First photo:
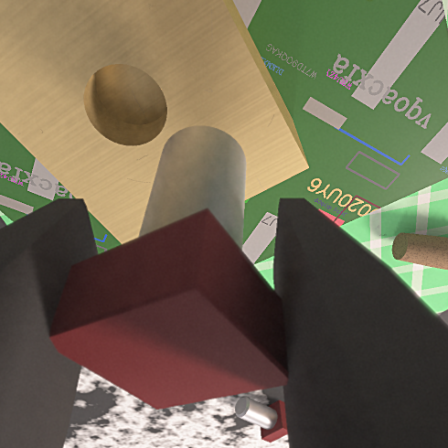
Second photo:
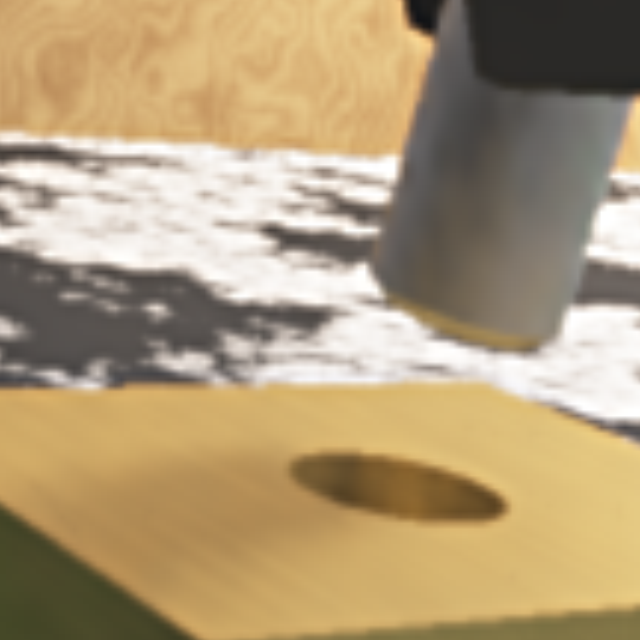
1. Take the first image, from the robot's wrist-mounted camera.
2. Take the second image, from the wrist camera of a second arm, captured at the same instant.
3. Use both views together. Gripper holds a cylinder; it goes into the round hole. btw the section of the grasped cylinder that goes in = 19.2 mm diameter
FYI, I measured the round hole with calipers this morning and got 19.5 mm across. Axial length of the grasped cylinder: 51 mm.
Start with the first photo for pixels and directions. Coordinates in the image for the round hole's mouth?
[126, 107]

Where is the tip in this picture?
[204, 158]

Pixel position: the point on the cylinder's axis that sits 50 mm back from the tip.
[173, 355]

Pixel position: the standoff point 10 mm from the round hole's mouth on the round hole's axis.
[118, 125]

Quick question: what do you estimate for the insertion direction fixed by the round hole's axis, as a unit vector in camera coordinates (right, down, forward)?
[-0.03, -0.67, 0.74]

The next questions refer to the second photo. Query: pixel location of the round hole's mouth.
[396, 486]

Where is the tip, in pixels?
[459, 317]

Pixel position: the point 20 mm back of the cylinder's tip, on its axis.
[518, 119]

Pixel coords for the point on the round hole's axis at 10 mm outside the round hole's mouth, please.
[412, 375]

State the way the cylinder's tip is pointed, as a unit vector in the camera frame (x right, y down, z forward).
[-0.24, 0.95, 0.17]

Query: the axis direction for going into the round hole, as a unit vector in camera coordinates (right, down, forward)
[-0.12, 0.99, 0.09]

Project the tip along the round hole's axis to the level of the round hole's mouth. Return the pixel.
[442, 438]

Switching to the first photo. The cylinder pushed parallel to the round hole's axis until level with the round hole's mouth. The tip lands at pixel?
[205, 136]

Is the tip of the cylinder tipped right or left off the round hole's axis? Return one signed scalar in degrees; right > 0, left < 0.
+2

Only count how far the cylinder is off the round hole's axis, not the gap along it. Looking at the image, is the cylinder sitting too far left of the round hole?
No

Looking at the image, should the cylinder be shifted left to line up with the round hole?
Yes

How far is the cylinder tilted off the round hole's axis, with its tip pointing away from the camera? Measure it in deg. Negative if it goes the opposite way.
-8

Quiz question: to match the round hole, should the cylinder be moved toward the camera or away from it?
Toward it

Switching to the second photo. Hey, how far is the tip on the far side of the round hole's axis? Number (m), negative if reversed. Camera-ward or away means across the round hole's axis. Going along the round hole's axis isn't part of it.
+0.0197

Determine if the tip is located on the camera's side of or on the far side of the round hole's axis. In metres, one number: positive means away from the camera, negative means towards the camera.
+0.0197

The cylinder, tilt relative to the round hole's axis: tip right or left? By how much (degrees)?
left, 8°
